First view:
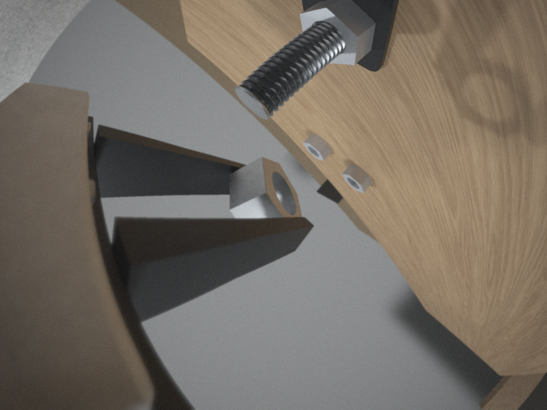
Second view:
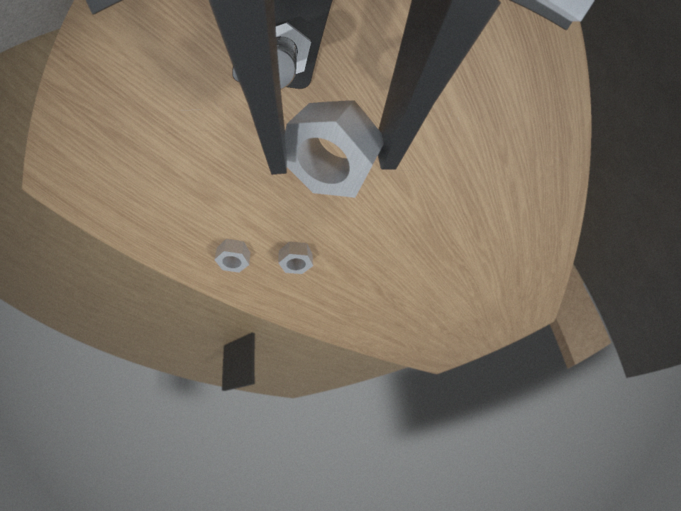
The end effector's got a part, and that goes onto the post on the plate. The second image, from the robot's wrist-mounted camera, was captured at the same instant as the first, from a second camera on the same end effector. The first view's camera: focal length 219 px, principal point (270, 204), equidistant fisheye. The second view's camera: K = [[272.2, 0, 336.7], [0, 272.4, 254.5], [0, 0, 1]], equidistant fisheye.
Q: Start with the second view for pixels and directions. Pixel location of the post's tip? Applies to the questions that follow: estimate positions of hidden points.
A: (272, 70)
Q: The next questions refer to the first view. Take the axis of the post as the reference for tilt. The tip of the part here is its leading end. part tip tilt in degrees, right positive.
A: 17
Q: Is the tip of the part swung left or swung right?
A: It's swung right.
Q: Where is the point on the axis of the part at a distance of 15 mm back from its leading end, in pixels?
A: (260, 204)
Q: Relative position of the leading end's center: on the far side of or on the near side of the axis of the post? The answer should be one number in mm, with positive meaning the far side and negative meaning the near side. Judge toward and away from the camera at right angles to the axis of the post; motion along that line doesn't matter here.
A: 4
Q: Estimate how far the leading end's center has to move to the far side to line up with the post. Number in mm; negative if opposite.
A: -4
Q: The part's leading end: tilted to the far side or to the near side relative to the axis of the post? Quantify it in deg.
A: 26 degrees to the near side
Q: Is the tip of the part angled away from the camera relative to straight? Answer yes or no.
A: no
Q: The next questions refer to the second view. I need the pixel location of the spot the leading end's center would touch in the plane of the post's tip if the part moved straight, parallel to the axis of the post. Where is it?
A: (335, 120)
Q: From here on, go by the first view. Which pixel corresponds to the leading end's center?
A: (284, 193)
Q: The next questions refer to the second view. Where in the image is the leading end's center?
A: (340, 137)
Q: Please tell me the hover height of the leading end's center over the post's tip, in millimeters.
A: 21
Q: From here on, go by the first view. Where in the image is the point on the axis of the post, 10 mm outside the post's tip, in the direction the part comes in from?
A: (237, 118)
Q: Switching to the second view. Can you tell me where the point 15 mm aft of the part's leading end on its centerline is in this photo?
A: (327, 154)
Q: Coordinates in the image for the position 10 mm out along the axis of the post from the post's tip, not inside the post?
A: (270, 74)
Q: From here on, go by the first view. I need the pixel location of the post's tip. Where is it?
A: (251, 104)
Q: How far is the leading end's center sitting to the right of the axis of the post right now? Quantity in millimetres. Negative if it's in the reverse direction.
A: 43
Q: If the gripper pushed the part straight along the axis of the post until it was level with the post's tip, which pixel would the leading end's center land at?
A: (311, 163)
